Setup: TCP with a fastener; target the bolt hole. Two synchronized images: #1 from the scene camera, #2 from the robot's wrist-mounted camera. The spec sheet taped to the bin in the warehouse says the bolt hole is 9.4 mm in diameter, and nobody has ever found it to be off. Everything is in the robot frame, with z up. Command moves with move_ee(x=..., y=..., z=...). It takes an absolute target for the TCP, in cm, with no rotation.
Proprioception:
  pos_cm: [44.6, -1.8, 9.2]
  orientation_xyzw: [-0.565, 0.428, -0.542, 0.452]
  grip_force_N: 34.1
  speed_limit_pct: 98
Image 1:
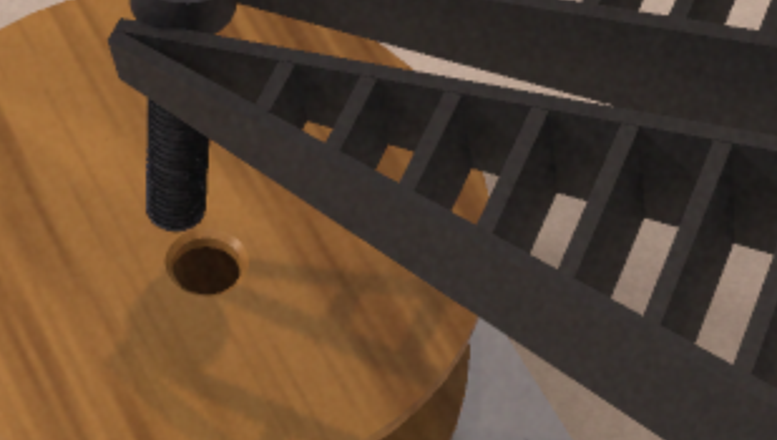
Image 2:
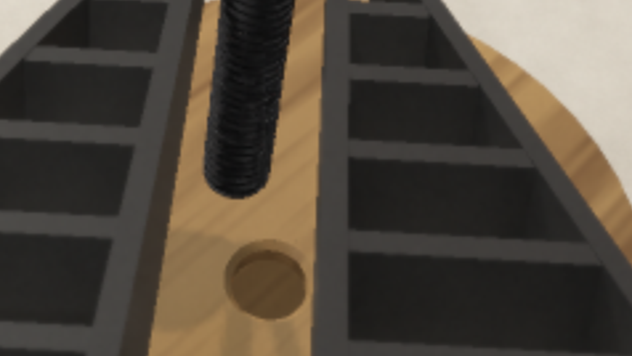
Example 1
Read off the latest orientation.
[-0.565, 0.428, -0.542, 0.452]
